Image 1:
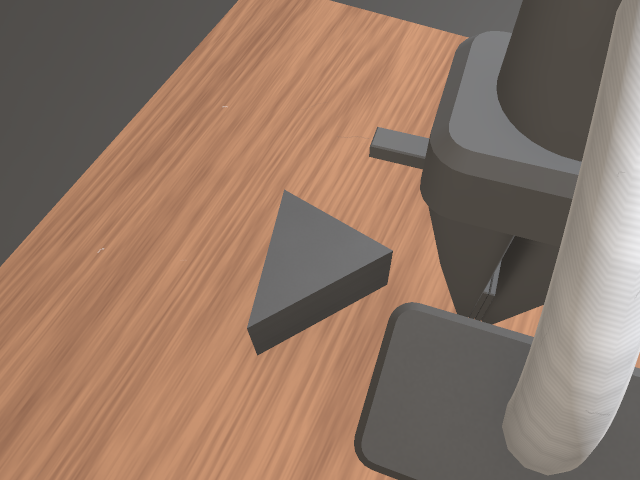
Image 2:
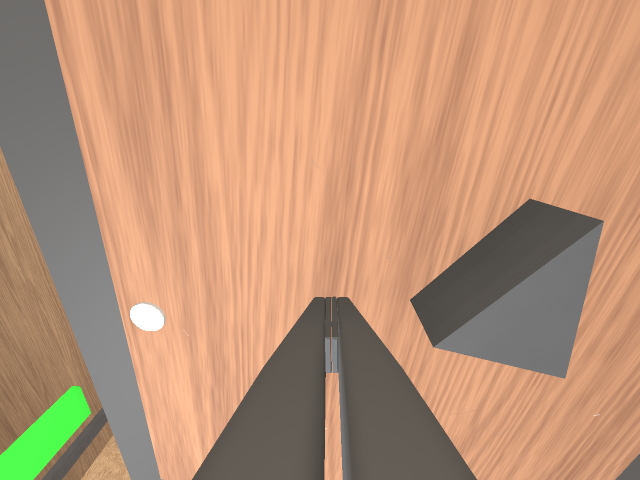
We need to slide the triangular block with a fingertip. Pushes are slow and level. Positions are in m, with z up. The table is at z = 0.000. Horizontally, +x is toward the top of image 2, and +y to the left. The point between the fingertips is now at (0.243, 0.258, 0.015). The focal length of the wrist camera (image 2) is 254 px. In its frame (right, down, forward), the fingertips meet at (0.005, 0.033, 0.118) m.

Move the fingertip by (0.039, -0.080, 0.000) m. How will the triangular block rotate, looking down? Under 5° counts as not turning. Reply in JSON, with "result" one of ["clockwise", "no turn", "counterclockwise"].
{"result": "clockwise"}
